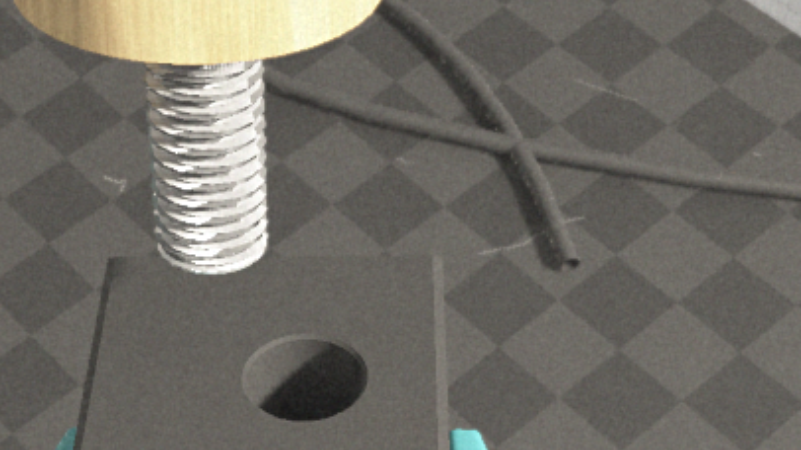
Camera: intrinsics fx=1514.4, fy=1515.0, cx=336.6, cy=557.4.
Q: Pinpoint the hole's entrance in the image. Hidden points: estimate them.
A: (304, 376)

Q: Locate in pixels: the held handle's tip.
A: (212, 246)

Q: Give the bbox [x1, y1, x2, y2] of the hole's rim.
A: [245, 336, 363, 418]

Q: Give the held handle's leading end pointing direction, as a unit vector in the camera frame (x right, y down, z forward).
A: [-0.02, 0.72, 0.69]

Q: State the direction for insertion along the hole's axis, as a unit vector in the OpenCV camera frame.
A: [0.02, 0.64, 0.77]

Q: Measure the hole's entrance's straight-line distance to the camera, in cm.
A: 13.8 cm

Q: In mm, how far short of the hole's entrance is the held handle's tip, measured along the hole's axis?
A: 9.2 mm

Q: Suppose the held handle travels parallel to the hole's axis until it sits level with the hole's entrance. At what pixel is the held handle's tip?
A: (220, 324)

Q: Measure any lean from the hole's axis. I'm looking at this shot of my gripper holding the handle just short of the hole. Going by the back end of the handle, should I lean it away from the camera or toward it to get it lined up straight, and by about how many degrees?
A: Toward the camera, 7°

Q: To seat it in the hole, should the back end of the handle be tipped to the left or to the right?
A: left

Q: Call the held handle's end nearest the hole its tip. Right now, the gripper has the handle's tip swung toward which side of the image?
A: Left

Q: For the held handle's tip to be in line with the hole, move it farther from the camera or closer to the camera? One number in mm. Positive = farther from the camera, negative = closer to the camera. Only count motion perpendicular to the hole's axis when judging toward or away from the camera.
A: -7.8

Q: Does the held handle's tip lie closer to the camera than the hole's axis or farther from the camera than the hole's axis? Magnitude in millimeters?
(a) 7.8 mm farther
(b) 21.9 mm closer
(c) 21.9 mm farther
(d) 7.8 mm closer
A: a
